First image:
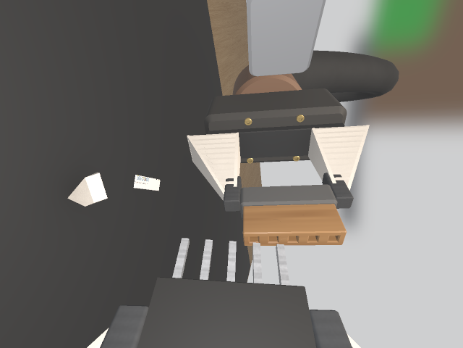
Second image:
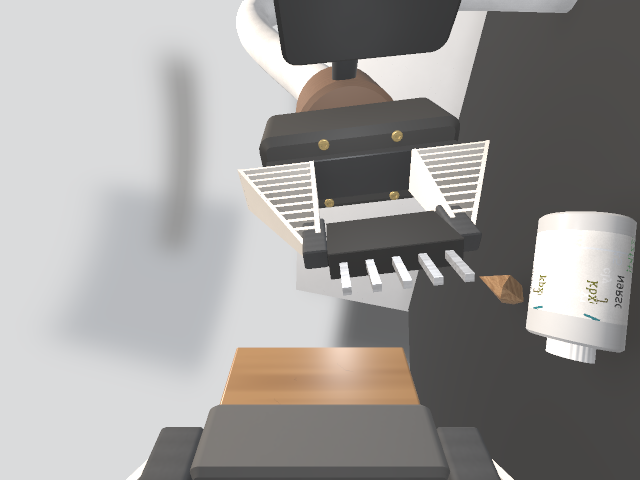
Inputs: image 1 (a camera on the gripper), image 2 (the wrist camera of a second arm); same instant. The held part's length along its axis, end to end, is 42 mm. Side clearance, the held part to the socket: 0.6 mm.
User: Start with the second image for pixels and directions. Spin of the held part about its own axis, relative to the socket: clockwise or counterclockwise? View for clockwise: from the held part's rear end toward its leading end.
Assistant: clockwise
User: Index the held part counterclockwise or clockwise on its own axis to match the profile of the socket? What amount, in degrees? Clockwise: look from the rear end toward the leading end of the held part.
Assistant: counterclockwise, 8 deg
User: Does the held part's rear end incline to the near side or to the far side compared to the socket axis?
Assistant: far side
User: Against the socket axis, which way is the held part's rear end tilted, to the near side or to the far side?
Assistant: far side
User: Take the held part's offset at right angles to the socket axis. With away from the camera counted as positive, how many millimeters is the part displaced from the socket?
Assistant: -9 mm
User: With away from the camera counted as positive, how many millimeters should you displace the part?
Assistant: 9 mm
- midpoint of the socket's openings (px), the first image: [293, 239]
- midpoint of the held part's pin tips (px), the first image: [232, 243]
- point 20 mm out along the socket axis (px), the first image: [303, 288]
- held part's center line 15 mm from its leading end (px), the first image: [230, 289]
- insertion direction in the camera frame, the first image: [0.05, -0.60, 0.80]
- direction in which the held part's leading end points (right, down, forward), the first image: [0.05, -0.67, 0.74]
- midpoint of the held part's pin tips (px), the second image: [407, 284]
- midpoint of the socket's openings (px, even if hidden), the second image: [319, 358]
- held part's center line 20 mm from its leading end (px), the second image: [391, 252]
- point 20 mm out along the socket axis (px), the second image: [319, 306]
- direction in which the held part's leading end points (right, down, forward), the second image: [0.00, 0.39, -0.92]
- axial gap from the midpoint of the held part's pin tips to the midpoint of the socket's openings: 12 mm
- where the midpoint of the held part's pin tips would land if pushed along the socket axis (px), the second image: [420, 315]
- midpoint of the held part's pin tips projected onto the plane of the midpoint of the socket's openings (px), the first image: [234, 216]
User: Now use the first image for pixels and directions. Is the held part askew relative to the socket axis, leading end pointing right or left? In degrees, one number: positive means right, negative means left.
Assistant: 1
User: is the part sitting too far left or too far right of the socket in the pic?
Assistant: too far left
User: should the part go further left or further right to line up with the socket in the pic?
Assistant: further right
